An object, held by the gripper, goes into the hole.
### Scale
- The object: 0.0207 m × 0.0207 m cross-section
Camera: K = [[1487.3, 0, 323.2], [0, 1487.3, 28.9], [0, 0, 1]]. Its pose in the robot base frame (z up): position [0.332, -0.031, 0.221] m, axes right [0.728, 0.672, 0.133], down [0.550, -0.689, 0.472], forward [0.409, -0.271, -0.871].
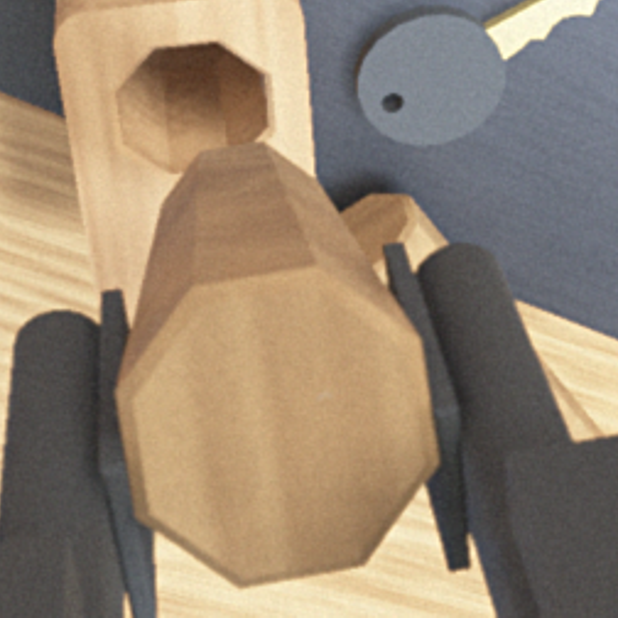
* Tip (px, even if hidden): (243, 221)
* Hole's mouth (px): (193, 112)
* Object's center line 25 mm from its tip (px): (248, 251)
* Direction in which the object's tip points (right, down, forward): [-0.08, -0.01, 1.00]
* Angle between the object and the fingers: 24°
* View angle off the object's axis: 8°
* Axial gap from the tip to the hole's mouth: 21.6 mm
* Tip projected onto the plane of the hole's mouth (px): (230, 135)
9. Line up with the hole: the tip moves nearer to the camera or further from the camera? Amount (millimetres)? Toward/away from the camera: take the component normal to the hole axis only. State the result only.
4.6 mm nearer
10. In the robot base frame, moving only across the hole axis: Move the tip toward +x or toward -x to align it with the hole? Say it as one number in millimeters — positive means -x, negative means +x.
6.7
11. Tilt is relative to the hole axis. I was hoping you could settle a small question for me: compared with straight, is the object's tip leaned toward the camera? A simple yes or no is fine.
No
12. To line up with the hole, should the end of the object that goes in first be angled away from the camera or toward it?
toward
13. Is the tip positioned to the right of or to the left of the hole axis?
Right
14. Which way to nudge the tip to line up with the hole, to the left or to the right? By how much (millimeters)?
4.9 mm left
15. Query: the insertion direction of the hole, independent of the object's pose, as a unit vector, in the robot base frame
[0.00, 0.00, -1.00]
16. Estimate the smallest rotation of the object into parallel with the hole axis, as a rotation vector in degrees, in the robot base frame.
[19, 21, 0]
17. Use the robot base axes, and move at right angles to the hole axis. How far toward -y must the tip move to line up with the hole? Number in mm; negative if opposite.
0.4
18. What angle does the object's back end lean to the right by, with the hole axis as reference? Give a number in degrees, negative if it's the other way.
0
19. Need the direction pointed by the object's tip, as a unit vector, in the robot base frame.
[0.34, -0.31, -0.88]
